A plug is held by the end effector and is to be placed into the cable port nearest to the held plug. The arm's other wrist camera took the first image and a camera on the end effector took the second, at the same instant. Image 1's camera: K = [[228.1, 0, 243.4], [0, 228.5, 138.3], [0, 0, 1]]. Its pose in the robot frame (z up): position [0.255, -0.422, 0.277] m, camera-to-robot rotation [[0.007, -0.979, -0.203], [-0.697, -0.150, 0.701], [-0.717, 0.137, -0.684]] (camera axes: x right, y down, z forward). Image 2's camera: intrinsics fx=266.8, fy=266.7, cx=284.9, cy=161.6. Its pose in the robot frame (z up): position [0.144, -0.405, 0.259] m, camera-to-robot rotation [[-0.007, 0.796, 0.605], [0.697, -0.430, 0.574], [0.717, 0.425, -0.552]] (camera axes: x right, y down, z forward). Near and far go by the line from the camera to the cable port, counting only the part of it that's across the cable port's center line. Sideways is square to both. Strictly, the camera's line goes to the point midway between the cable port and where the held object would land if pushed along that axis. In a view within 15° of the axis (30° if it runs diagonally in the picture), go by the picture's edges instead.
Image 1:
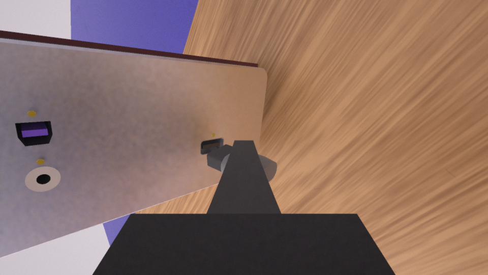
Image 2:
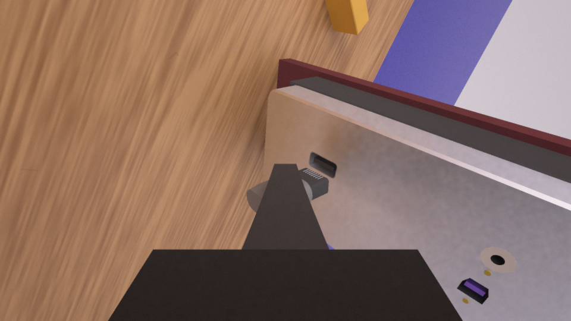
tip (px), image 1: (217, 154)
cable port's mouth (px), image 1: (212, 146)
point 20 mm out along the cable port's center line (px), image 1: (235, 157)
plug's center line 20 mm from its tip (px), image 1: (247, 166)
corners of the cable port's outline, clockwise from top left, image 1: (201, 141), (223, 137), (222, 150), (200, 155)
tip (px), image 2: (316, 179)
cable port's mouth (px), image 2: (322, 164)
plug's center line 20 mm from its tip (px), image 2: (280, 194)
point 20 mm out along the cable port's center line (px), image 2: (295, 179)
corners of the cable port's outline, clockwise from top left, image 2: (311, 151), (337, 165), (334, 178), (308, 164)
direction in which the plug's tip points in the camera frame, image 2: [0.78, -0.26, 0.56]
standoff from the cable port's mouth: 12.3 mm
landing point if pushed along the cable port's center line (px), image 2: (332, 170)
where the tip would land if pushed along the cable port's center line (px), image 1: (203, 147)

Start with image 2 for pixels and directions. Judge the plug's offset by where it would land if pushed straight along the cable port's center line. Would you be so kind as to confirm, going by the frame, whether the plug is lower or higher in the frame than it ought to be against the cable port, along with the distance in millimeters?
Lower, 4.7 mm

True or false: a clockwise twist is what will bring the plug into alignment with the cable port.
True

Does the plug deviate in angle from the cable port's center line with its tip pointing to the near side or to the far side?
near side

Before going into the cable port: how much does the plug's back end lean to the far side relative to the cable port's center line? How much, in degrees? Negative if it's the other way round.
+6

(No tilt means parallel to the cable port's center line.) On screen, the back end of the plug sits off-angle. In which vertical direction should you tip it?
Down

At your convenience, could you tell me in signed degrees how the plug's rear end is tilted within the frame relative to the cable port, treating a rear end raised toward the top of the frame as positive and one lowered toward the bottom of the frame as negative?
+6°

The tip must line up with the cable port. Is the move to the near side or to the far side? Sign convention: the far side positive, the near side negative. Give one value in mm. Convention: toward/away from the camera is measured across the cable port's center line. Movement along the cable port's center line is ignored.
+3.6

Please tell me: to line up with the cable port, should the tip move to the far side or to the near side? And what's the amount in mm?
far side, 3.6 mm

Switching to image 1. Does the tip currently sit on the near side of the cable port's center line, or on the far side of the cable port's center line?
near side

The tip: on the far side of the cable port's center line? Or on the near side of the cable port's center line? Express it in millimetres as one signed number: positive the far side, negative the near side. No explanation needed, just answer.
-5.2

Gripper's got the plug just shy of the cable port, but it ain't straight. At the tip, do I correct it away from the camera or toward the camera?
Away

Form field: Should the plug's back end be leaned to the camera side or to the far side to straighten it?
The back end should be leaned 7° to the camera side.
